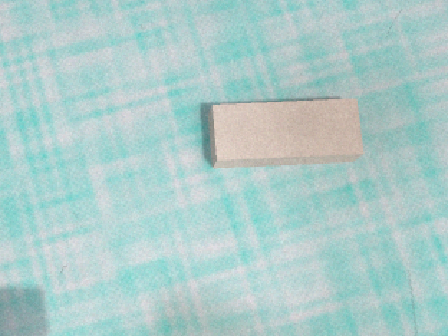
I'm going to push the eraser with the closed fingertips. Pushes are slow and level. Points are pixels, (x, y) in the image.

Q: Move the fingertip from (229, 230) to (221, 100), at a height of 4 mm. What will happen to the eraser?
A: It slides, and turns clockwise by about 50° (seen from above).
